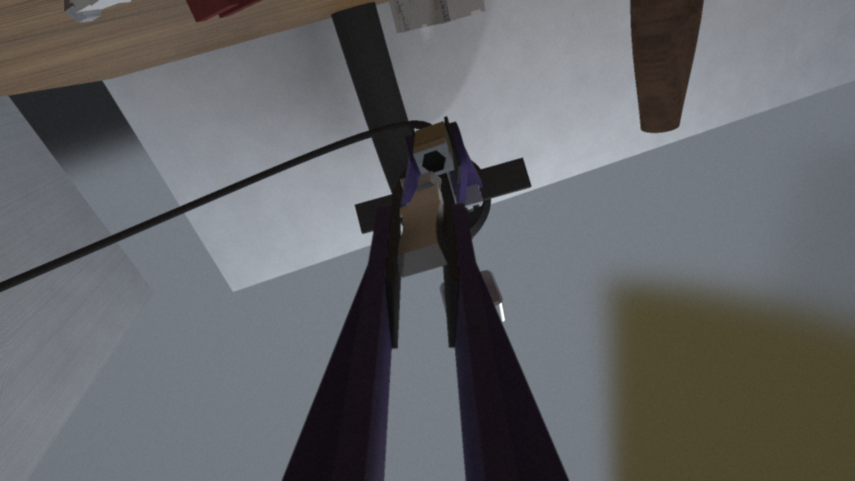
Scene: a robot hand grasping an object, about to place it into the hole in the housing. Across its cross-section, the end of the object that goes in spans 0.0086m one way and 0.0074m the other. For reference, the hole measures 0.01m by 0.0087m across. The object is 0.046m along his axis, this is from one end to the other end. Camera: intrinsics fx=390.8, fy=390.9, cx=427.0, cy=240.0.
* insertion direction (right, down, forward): [0.01, -0.57, 0.82]
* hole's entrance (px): (433, 162)
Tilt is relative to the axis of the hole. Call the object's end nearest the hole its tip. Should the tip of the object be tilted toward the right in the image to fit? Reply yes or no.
no
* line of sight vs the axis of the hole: 24 degrees
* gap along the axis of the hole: 21.2 mm
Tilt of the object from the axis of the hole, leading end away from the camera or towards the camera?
away
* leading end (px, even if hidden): (429, 182)
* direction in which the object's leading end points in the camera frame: [0.06, -0.54, 0.84]
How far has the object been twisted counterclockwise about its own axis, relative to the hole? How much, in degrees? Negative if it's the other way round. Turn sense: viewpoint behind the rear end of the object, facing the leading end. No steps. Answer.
2
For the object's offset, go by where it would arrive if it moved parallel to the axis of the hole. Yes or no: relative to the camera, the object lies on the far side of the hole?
No
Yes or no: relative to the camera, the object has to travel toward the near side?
No
